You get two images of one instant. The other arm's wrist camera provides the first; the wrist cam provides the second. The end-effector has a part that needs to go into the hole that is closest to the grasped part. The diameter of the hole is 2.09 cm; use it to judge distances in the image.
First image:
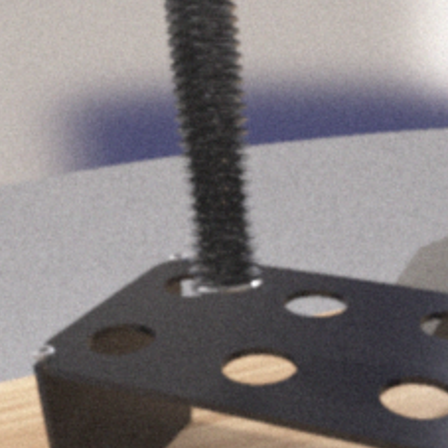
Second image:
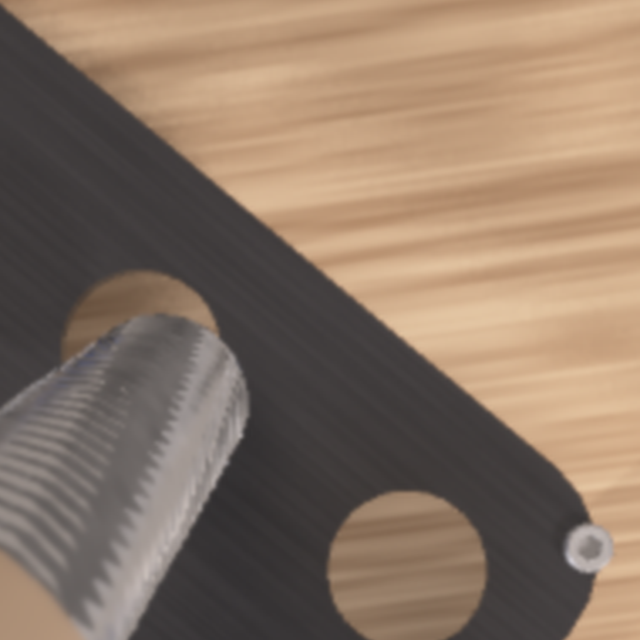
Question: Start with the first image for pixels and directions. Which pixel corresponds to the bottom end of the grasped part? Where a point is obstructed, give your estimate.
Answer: x=226, y=288
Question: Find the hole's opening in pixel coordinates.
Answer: x=259, y=364
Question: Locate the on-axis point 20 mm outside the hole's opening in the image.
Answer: x=257, y=297
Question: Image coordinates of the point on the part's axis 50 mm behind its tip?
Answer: x=209, y=103
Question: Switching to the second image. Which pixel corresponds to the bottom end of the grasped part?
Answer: x=165, y=396
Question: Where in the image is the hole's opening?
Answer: x=140, y=350
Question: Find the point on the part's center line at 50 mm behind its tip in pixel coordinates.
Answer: x=68, y=506
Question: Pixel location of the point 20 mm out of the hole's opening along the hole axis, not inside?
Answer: x=111, y=329
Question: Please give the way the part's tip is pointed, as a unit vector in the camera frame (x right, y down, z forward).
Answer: [0.05, -0.34, 0.94]
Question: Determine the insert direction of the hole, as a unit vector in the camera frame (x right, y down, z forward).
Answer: [0.02, -0.07, 1.00]
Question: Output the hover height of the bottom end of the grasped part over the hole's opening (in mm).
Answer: 20.3 mm
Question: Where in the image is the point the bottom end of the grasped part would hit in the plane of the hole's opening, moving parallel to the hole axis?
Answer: x=188, y=410
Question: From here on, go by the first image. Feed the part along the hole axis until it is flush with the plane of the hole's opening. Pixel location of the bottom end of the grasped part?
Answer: x=230, y=355
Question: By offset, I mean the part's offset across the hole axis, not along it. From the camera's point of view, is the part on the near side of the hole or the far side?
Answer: The far side.
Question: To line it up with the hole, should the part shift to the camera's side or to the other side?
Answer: the camera's side
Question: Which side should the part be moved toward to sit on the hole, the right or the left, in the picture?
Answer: right
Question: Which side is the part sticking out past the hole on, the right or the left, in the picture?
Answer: left
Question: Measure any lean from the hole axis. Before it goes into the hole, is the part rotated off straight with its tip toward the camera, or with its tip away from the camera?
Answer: It's rotated with its tip toward the camera.
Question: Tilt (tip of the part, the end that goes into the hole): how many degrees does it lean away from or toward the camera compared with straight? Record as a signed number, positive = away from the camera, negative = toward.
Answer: -16°
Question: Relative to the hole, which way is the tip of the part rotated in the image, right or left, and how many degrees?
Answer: Right, 2 degrees
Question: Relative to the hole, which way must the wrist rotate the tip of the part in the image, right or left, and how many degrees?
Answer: Left, 2 degrees
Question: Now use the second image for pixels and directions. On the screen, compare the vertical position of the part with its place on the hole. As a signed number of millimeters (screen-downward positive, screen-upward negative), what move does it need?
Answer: -7.8 mm
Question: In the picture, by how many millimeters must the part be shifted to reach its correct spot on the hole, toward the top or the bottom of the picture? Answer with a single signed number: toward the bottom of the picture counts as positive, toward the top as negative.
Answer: -7.8 mm
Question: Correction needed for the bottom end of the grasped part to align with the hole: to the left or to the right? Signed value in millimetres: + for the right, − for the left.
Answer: -6.3
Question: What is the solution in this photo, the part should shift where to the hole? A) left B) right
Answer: A
